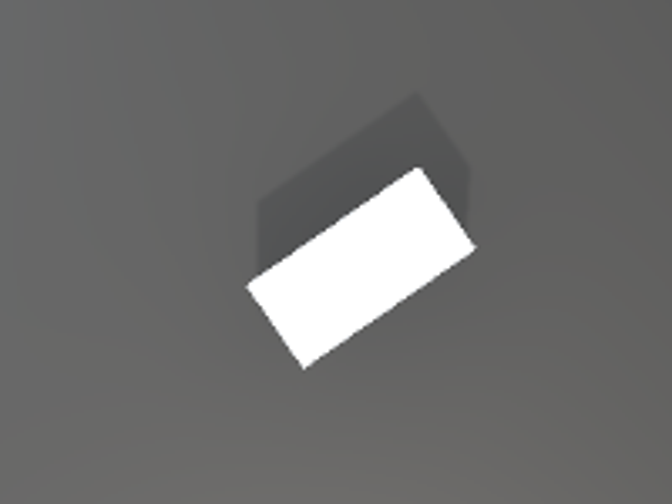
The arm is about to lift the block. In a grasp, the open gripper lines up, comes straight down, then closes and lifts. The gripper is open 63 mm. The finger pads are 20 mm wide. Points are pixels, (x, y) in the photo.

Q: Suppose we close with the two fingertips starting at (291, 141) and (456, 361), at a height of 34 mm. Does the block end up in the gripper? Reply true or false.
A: false
